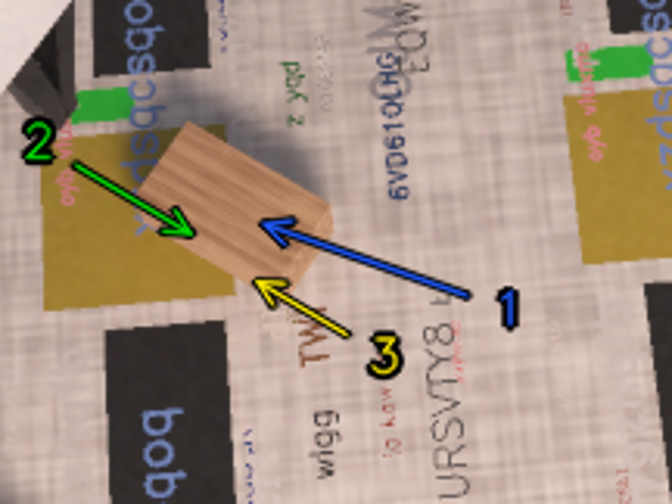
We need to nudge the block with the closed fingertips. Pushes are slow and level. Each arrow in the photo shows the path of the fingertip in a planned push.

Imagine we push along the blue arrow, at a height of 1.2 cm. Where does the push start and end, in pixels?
From (467, 295) to (265, 224)

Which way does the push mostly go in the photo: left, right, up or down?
left

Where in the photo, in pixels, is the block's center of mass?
(235, 213)

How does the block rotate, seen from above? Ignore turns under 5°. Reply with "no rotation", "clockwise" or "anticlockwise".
no rotation
